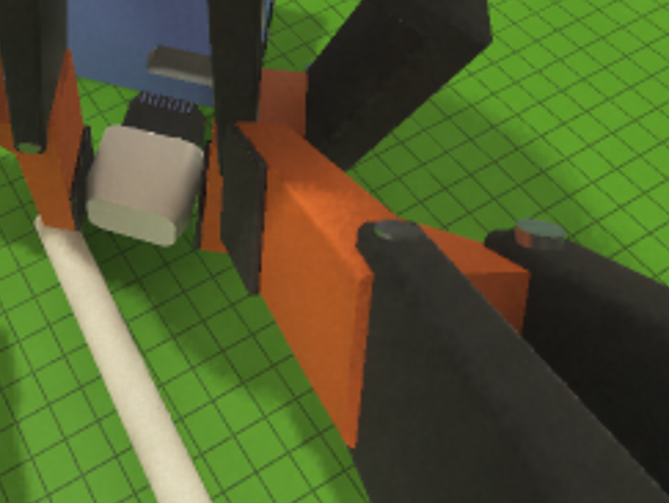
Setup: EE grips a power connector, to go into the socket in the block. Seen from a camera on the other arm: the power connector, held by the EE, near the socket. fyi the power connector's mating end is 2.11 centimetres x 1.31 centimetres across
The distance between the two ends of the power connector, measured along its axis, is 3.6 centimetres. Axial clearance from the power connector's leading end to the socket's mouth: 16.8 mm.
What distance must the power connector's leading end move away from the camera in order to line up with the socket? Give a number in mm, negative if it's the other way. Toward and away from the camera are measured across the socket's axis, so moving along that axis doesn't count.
0.0

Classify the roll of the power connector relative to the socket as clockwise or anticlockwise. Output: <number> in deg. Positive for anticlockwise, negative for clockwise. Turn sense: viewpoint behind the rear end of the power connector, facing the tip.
0
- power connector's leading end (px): (168, 110)
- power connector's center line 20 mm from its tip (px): (148, 170)
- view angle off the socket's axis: 52 degrees
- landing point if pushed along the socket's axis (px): (183, 65)
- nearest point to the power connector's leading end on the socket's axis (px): (167, 110)
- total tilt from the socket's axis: 0 degrees
